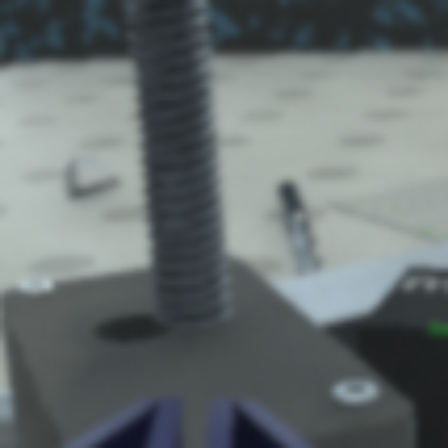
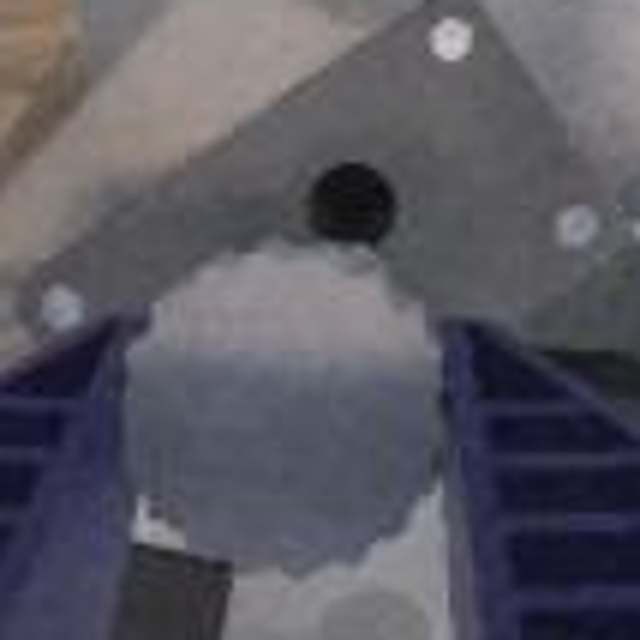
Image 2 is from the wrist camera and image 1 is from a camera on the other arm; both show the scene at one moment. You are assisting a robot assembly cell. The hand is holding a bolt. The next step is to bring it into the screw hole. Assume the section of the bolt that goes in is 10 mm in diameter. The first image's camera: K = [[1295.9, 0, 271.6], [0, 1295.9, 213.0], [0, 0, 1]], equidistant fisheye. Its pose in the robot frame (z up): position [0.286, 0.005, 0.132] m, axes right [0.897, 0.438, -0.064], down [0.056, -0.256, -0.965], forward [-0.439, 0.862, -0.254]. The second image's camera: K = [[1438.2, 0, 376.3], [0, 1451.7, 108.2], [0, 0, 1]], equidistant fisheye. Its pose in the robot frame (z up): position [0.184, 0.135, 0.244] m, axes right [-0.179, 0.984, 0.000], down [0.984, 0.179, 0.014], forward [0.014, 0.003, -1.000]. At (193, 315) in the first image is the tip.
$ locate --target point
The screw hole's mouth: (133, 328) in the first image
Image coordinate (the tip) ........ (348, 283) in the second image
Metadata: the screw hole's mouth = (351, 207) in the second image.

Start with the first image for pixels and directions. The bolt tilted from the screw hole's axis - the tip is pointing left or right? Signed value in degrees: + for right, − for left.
+0.4

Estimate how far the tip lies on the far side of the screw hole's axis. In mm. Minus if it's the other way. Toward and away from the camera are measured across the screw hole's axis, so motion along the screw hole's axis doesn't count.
-3.5

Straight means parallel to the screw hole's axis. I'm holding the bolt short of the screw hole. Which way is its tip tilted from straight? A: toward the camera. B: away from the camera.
B

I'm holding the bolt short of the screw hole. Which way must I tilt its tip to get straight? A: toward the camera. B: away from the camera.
A
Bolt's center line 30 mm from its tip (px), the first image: (172, 78)
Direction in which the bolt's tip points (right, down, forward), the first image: [0.06, 0.95, 0.31]
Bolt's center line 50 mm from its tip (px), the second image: (302, 375)
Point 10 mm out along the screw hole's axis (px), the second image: (350, 215)
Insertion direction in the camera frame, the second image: [0.00, -0.01, 1.00]
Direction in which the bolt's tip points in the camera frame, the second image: [0.05, -0.03, 1.00]
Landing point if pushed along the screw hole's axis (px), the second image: (348, 280)
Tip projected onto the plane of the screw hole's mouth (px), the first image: (195, 331)

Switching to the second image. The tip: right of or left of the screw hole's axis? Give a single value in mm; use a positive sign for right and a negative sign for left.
-0.4
